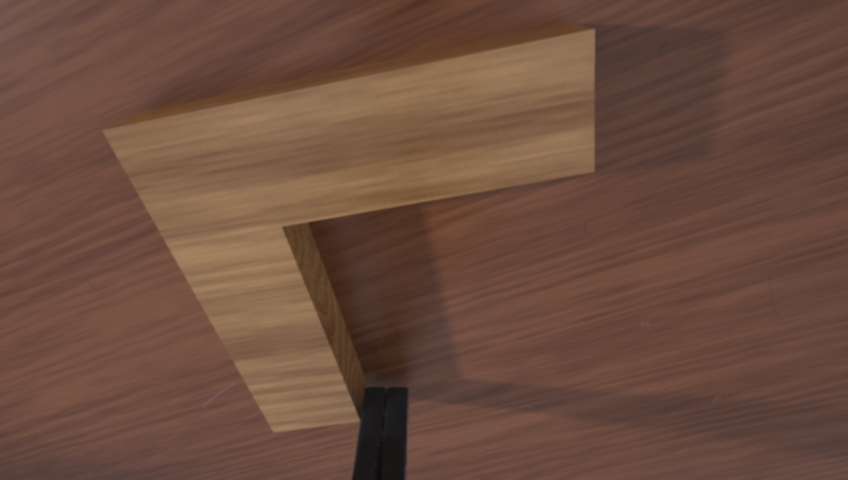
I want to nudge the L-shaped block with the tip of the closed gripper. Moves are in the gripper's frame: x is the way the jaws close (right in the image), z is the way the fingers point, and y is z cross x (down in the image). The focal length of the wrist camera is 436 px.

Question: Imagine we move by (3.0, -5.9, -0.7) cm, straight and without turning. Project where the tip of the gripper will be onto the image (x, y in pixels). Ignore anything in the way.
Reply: (514, 237)

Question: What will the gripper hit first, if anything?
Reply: Nothing
